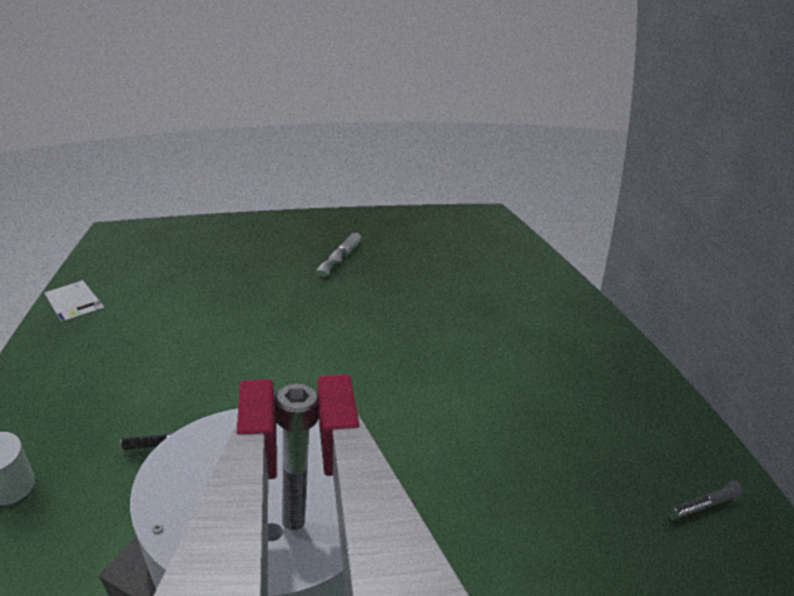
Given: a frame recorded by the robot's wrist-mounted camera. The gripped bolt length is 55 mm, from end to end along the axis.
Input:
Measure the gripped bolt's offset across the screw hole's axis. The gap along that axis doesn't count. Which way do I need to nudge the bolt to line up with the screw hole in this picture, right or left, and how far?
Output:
Left, 7.7 mm
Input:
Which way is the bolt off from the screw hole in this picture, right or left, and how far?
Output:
Right, 7.7 mm
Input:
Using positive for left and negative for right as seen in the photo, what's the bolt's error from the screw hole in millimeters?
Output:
-7.7 mm
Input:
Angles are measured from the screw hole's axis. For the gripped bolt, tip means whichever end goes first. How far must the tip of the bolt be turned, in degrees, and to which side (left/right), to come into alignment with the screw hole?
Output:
2.3 degrees, right
